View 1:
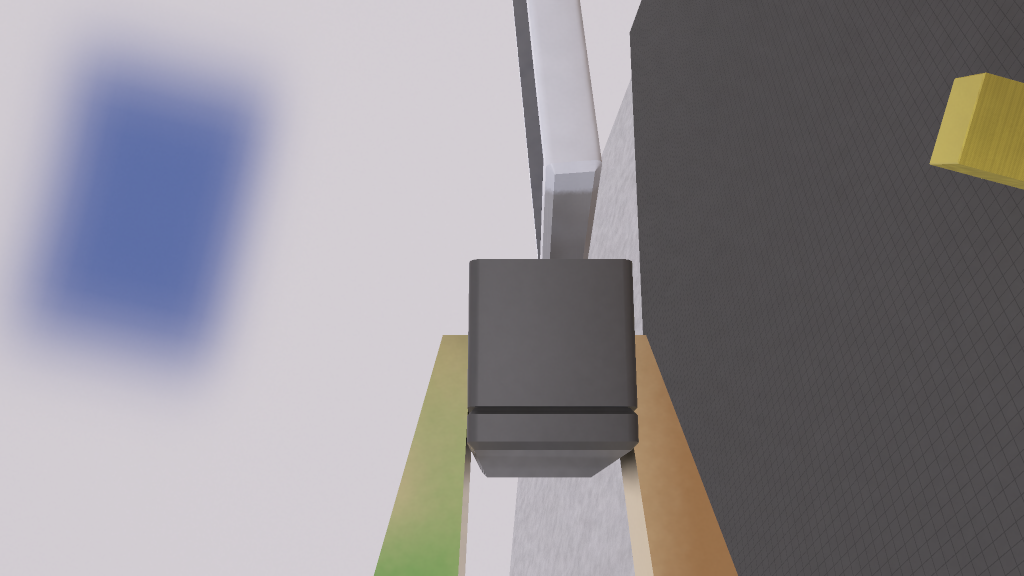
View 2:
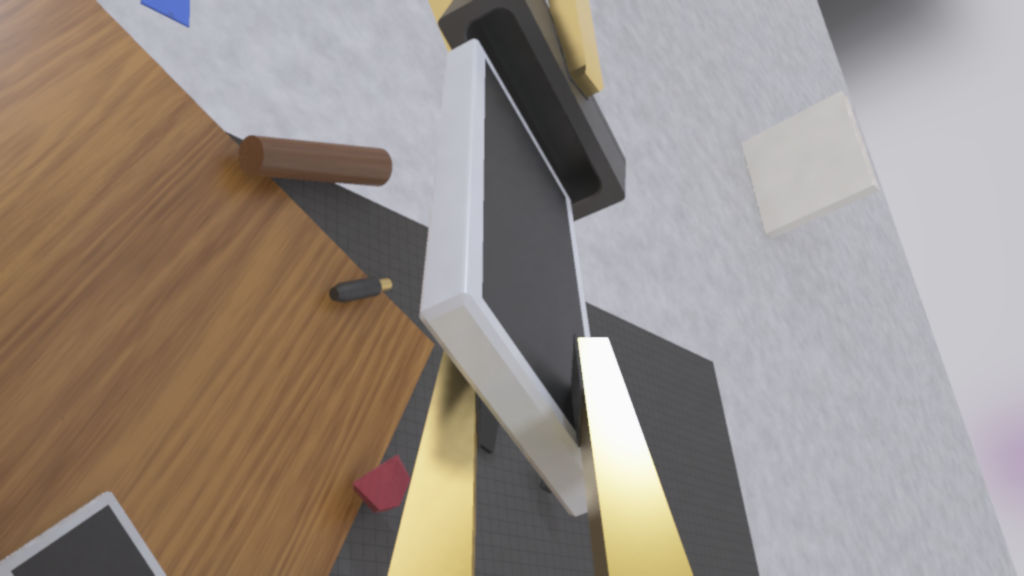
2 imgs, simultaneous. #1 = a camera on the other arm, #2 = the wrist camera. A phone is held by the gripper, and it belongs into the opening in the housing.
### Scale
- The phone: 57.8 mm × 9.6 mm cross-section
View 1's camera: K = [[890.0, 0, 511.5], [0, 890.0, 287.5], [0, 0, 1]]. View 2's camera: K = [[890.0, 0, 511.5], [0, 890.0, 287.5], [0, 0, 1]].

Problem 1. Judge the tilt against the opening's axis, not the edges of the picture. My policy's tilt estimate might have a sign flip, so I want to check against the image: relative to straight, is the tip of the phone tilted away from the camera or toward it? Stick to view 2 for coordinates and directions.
The tip is tilted toward the camera.
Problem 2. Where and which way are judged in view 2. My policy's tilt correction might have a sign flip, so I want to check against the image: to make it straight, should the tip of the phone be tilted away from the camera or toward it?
The tip should be tilted away from the camera.
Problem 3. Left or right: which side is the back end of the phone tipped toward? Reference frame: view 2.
Right
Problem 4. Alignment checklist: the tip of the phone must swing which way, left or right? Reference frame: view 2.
right
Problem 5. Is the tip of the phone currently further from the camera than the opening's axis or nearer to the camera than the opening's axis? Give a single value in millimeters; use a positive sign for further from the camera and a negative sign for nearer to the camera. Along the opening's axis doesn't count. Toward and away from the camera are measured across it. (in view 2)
1.7
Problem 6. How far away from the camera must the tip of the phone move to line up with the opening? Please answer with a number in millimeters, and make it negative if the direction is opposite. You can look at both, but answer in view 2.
-1.7
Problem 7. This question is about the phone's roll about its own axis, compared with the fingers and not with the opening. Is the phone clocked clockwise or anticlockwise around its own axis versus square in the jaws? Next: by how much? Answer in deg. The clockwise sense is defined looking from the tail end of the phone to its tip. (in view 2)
29 degrees anticlockwise
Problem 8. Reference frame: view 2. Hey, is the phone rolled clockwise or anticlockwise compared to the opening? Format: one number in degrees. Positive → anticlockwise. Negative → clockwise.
-1
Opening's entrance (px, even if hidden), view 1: (543, 314)
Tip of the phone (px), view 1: (567, 244)
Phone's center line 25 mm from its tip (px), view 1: (555, 136)
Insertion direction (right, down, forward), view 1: [0.00, 0.96, -0.26]
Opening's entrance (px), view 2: (535, 113)
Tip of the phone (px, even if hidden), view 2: (511, 130)
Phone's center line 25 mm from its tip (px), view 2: (513, 172)
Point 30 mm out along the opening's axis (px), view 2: (525, 152)
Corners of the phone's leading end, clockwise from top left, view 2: (452, 54), (474, 42), (565, 199), (545, 208)
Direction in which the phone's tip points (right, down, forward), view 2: [-0.02, -0.58, 0.81]
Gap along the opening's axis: 13.7 mm
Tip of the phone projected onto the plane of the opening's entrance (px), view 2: (517, 113)
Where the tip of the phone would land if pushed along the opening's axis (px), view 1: (569, 311)
